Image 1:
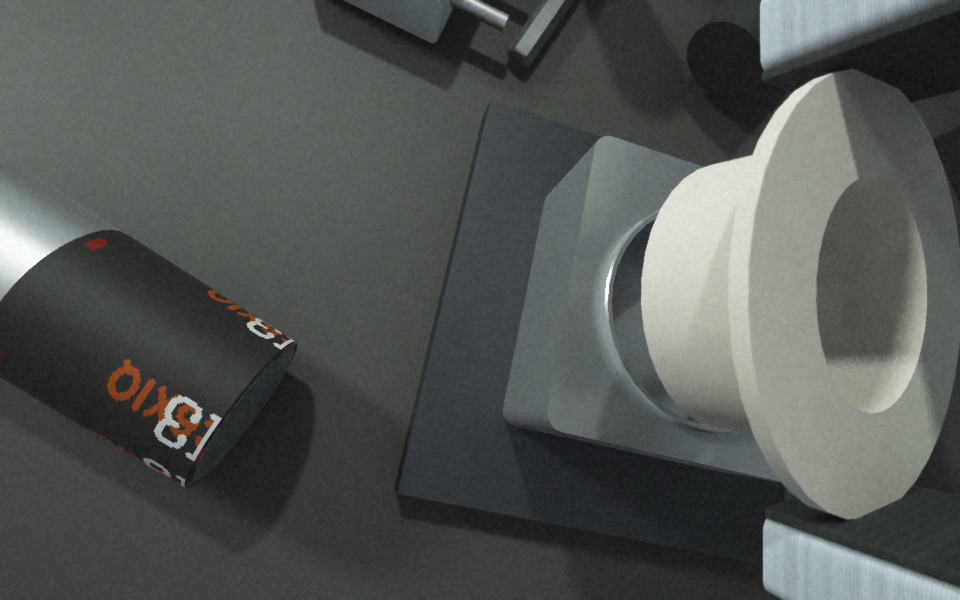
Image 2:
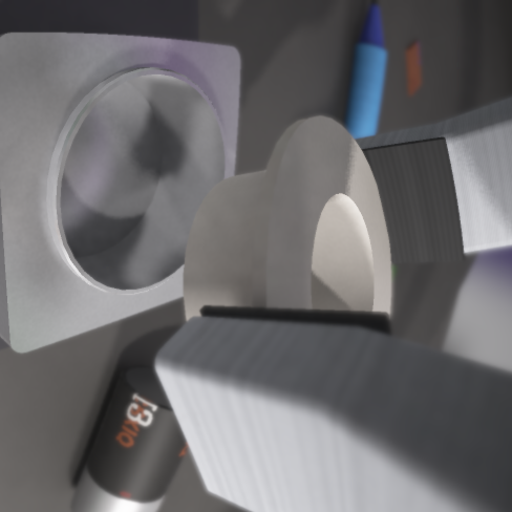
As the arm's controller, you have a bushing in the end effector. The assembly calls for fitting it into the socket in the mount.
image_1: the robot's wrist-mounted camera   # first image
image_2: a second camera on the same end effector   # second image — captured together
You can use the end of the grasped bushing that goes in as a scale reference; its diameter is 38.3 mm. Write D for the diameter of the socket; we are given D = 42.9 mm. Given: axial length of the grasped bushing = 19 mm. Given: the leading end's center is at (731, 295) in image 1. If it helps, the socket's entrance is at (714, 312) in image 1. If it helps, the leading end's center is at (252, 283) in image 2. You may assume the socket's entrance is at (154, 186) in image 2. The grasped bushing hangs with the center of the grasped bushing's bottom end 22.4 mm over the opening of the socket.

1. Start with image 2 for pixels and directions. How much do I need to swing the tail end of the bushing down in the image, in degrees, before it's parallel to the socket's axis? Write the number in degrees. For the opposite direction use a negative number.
21.1
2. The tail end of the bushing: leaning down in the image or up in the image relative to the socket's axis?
Up
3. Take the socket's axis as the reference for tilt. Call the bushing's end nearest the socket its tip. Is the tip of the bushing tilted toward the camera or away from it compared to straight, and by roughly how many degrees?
Away from the camera, 4.0°
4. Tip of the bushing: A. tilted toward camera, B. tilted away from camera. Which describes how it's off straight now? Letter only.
B
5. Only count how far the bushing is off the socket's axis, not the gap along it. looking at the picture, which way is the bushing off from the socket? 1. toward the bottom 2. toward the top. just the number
1
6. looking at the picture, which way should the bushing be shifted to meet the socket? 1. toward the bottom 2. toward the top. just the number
2
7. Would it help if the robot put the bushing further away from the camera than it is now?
No
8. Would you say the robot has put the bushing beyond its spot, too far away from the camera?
Yes
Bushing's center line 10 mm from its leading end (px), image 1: (802, 295)
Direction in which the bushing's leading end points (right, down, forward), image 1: [-0.52, 0.00, 0.85]
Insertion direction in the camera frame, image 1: [-0.22, 0.19, 0.96]
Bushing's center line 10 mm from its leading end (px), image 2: (301, 283)
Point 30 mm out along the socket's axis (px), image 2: (285, 232)
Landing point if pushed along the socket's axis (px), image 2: (167, 244)
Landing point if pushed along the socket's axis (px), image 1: (651, 318)
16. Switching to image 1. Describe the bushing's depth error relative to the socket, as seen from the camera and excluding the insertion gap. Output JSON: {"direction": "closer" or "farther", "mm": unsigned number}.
{"direction": "closer", "mm": 13.5}
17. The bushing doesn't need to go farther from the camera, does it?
Yes, it does.
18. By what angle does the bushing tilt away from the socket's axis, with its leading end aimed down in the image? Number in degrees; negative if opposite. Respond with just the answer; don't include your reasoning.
-14.1
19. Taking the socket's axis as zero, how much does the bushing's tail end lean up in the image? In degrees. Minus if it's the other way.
-14.1
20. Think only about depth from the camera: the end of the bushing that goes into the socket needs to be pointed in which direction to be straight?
Away from the camera
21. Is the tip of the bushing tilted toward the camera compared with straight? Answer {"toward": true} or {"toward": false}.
{"toward": true}
